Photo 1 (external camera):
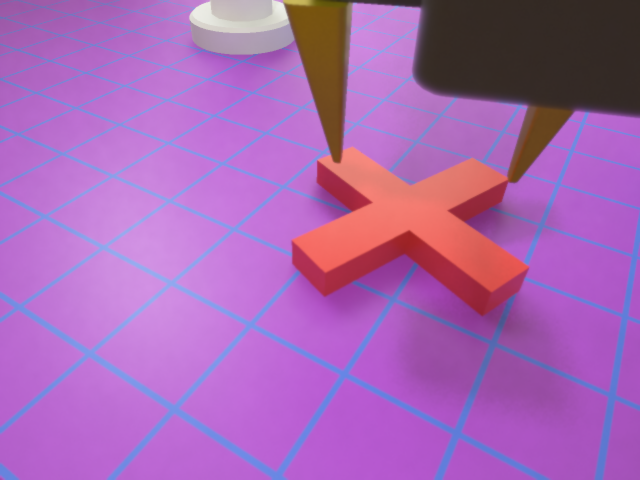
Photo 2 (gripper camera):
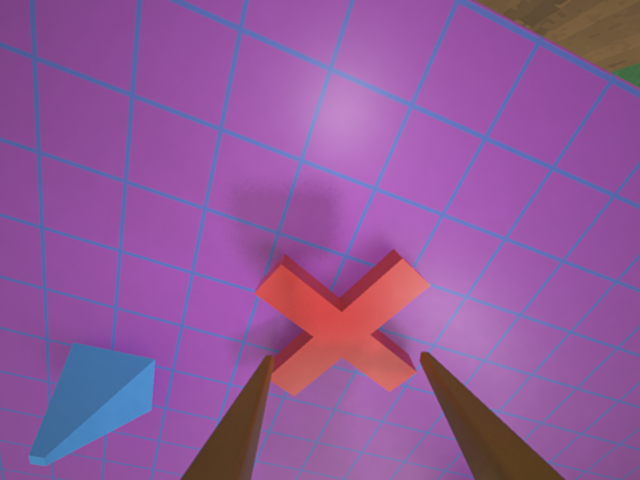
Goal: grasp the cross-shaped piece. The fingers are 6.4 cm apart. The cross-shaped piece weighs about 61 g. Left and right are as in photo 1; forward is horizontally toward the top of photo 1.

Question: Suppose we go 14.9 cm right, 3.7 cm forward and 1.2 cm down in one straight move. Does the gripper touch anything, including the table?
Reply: Yes
